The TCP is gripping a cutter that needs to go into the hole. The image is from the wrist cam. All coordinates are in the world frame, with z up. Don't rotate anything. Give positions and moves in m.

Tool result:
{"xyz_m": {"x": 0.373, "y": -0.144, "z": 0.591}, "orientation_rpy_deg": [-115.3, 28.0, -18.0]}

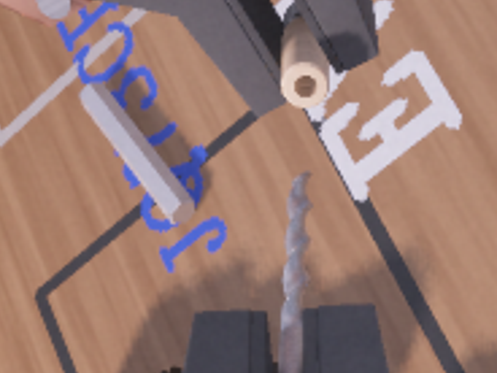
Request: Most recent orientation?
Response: [-115.3, 28.0, -18.0]
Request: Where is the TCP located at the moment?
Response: {"x": 0.373, "y": -0.144, "z": 0.591}
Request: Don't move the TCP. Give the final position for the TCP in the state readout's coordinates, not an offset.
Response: {"x": 0.373, "y": -0.144, "z": 0.591}
